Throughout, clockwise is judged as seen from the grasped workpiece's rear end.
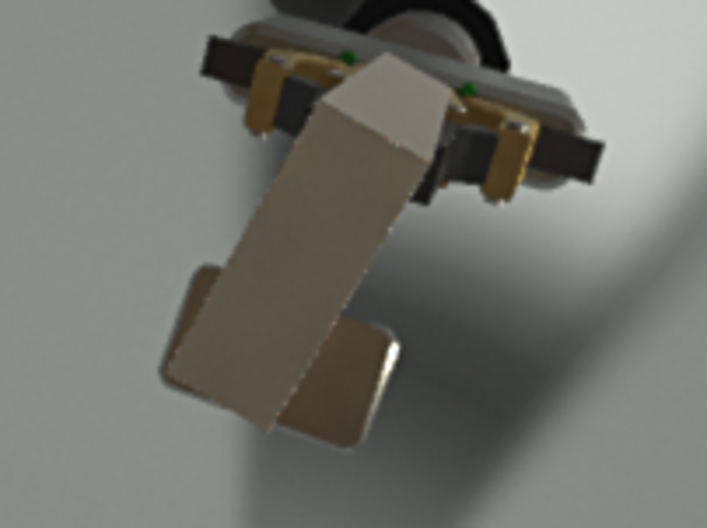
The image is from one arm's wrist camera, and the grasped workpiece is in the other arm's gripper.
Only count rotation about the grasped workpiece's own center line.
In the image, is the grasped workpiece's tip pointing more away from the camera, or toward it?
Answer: Toward

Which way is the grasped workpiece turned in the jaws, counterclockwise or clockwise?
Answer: Counterclockwise
